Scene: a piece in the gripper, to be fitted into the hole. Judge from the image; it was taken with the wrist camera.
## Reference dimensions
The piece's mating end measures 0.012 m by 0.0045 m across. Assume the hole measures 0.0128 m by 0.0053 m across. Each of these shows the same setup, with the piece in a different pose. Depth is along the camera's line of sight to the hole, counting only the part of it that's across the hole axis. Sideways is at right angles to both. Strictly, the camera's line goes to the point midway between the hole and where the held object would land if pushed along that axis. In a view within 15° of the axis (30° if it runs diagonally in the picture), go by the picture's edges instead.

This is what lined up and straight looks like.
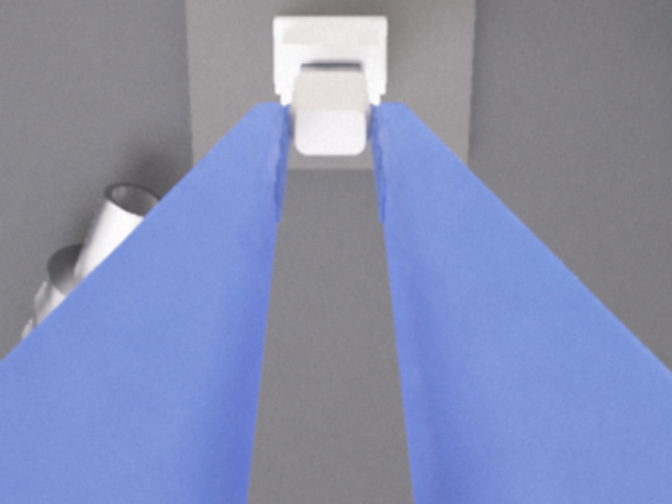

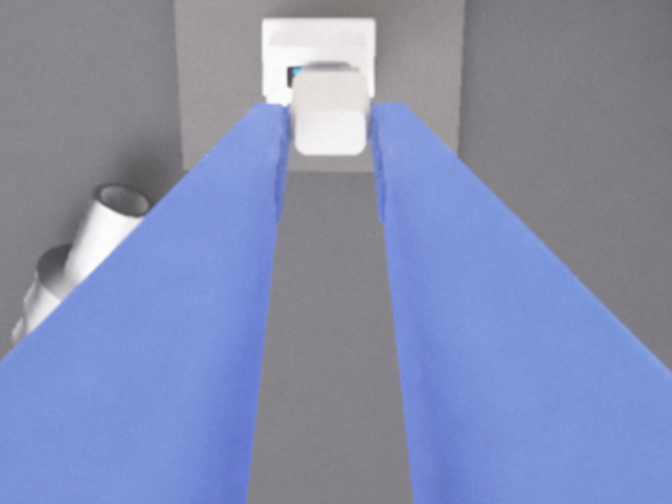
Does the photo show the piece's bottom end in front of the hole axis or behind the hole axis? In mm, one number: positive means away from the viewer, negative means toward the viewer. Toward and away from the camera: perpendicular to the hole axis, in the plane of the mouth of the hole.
-0.7

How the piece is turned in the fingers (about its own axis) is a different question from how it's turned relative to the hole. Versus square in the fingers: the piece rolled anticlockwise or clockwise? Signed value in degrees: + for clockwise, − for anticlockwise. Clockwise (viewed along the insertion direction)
0

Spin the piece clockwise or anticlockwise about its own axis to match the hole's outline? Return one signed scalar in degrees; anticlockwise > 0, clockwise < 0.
0
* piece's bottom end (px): (330,76)
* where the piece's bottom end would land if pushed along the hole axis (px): (330,75)

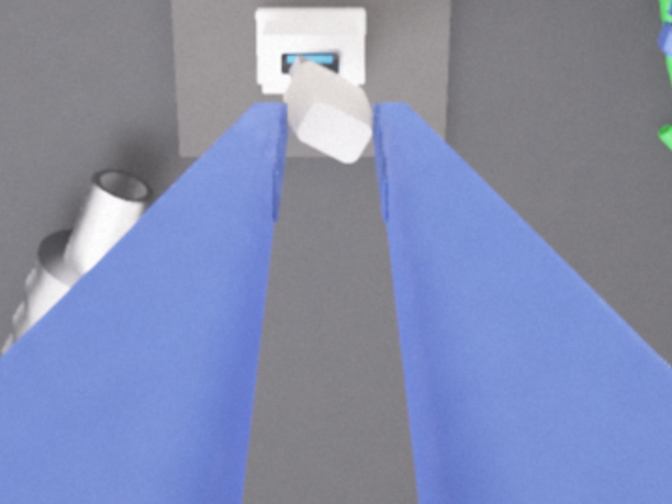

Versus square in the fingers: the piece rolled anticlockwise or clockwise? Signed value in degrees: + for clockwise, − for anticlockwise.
+30

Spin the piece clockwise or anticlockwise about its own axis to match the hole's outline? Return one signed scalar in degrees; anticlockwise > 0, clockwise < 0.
+30
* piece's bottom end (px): (318,76)
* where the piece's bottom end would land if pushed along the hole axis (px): (319,64)

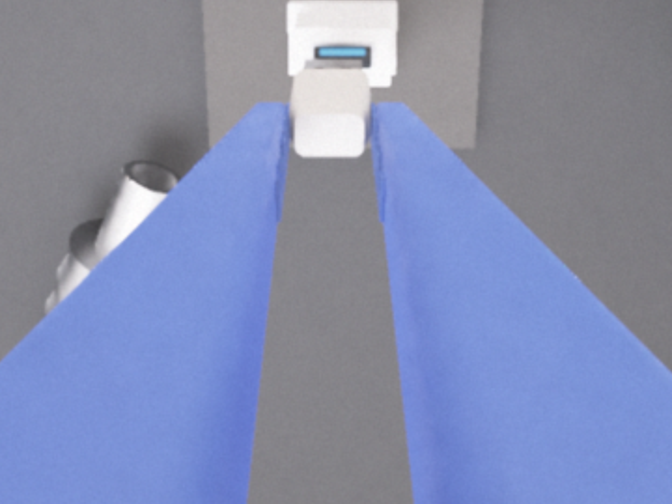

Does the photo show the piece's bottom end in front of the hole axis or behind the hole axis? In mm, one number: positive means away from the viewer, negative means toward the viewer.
0.0

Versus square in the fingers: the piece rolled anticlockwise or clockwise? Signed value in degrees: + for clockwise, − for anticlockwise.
0

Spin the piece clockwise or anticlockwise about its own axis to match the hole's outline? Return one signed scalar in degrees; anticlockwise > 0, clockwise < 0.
0
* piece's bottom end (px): (333,69)
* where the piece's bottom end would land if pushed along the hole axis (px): (333,57)

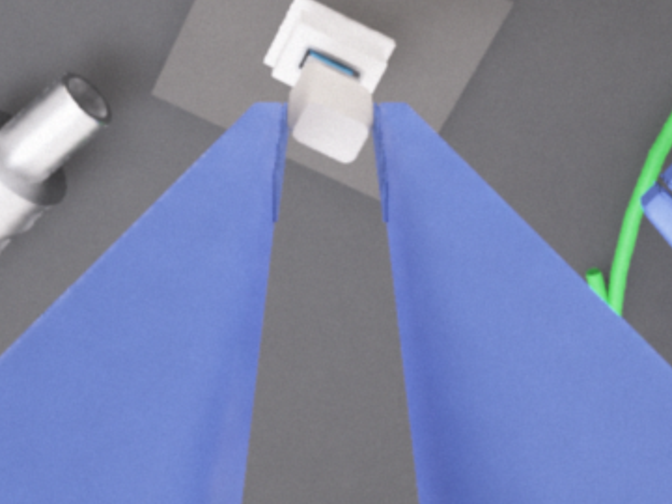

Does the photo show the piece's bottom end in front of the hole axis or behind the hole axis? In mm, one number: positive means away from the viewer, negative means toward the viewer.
+0.1

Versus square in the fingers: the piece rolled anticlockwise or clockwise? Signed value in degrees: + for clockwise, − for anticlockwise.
+27

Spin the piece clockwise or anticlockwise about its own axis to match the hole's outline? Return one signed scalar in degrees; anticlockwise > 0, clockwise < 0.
0
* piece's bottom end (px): (330,76)
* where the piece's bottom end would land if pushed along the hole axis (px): (330,71)

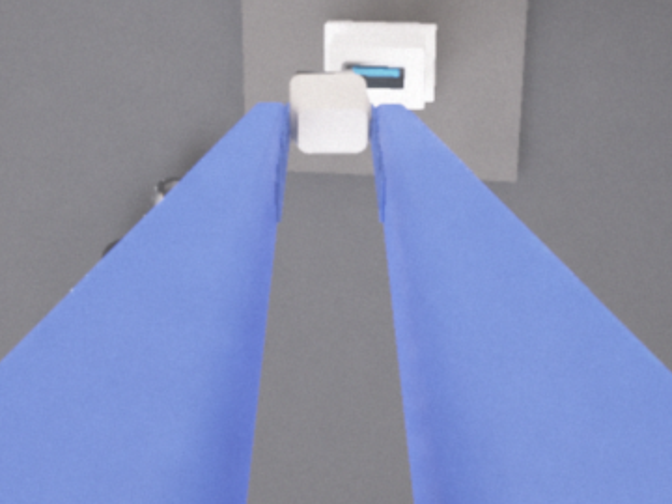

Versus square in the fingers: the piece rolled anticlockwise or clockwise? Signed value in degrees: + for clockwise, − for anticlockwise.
0

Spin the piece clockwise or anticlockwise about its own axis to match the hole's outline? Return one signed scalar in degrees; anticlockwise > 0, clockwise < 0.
0
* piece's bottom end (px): (324,80)
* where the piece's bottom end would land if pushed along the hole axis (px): (327,74)

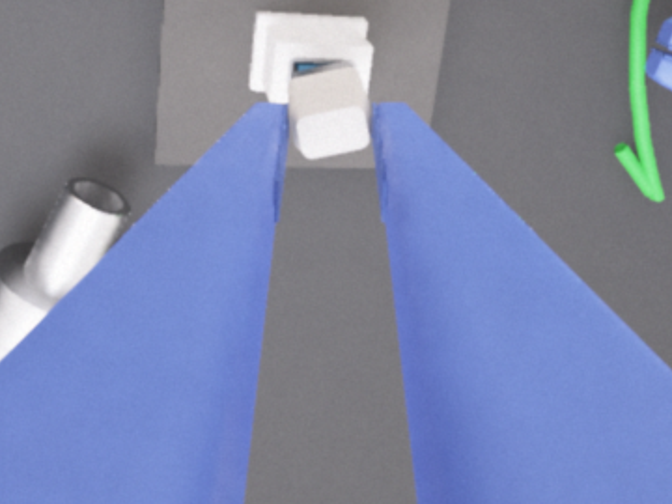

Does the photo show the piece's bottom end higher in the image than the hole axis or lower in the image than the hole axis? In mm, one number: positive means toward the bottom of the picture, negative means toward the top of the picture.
0.0

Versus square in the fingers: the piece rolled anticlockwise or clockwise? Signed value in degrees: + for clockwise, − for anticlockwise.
-11

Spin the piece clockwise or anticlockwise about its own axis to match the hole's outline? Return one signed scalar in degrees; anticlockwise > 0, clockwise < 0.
-17
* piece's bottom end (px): (322,76)
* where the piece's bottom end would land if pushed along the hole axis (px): (321,74)

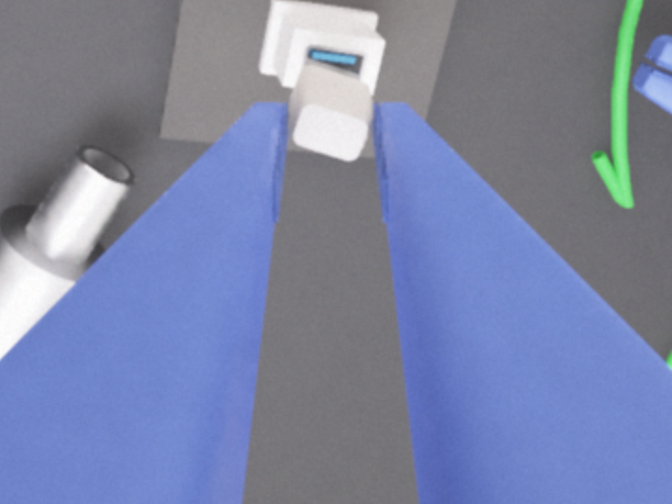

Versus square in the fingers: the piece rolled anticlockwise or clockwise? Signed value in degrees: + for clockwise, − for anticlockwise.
+19

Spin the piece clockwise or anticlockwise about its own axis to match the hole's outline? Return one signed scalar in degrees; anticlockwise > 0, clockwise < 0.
+7
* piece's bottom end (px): (330,76)
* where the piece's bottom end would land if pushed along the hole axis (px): (320,63)
